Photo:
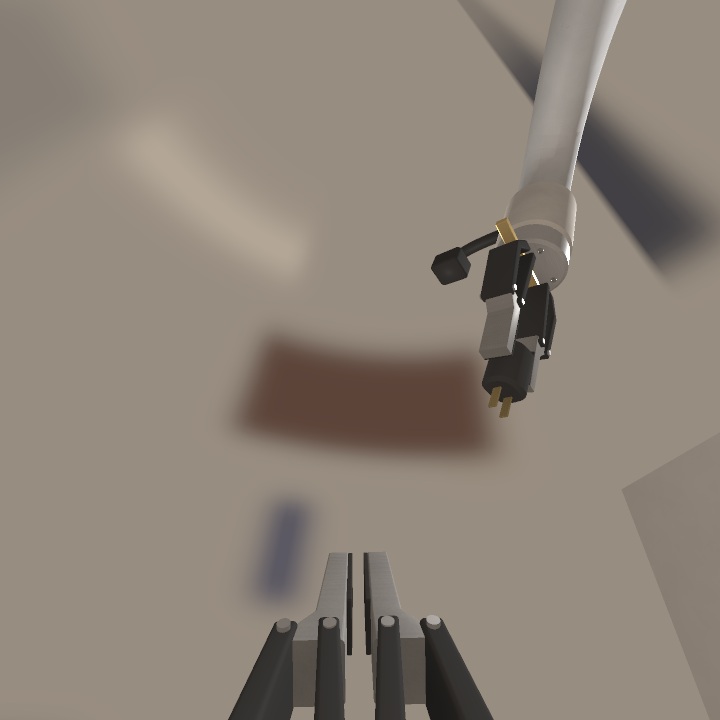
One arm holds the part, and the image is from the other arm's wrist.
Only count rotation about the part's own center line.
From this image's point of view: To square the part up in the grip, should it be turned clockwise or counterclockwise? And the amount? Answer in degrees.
Clockwise, 13°

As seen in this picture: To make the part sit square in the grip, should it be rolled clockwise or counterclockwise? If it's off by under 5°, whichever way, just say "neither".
Clockwise
